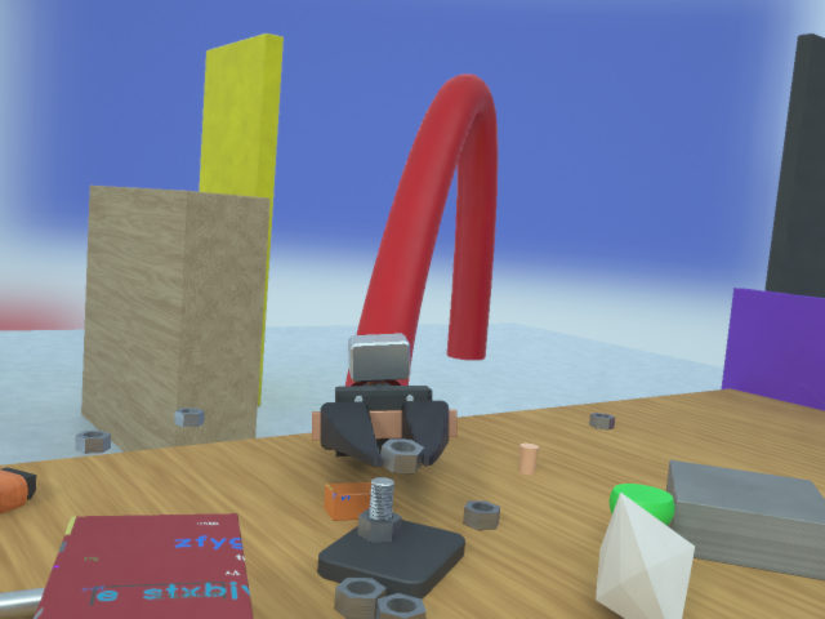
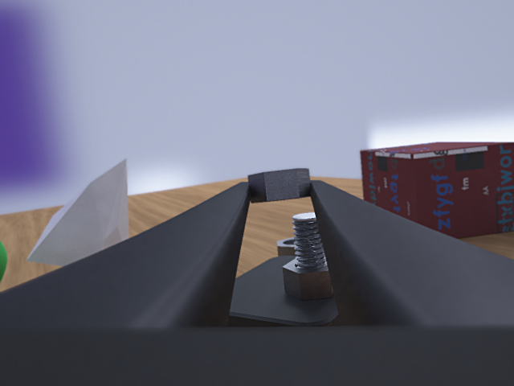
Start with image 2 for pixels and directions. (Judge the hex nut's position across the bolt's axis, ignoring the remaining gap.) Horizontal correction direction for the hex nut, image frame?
right

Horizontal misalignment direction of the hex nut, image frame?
left

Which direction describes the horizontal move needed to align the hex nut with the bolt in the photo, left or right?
Right

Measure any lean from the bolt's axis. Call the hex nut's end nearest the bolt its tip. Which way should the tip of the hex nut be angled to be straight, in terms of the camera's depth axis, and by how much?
Away from the camera, 8°

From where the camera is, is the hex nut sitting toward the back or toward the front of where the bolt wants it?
front

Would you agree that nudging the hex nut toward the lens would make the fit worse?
Yes
